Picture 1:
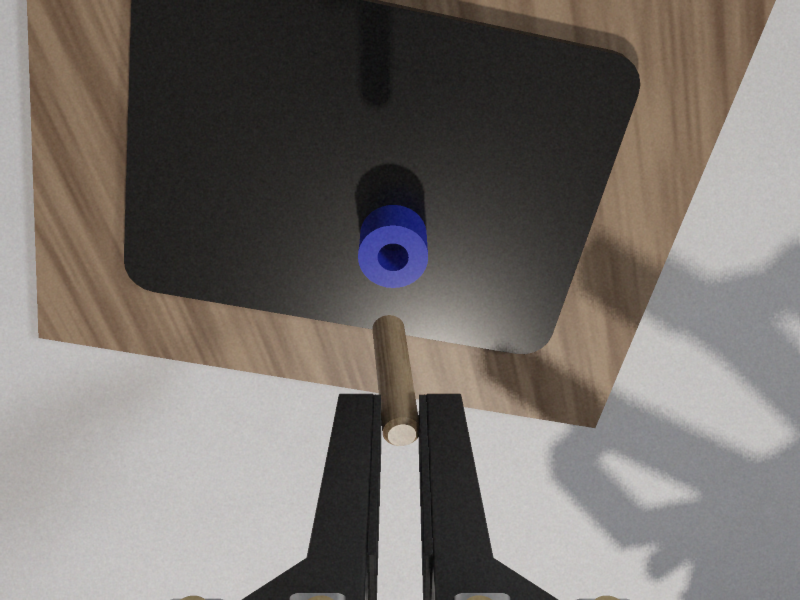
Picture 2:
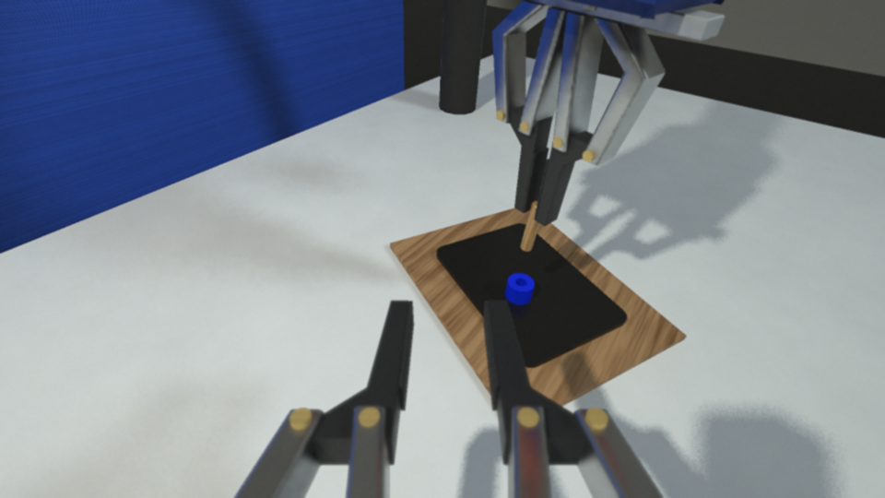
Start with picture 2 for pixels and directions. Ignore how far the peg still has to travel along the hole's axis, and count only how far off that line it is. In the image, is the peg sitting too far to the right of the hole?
No
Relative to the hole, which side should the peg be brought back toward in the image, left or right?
Right
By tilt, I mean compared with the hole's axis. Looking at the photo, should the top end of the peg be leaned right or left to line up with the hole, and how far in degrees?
Left, 3°
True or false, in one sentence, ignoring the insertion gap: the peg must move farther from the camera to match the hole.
True, it must move farther from the camera.
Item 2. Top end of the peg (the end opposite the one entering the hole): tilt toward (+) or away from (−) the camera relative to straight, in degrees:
5°
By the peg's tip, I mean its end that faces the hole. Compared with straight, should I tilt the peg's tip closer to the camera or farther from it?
Closer to the camera.
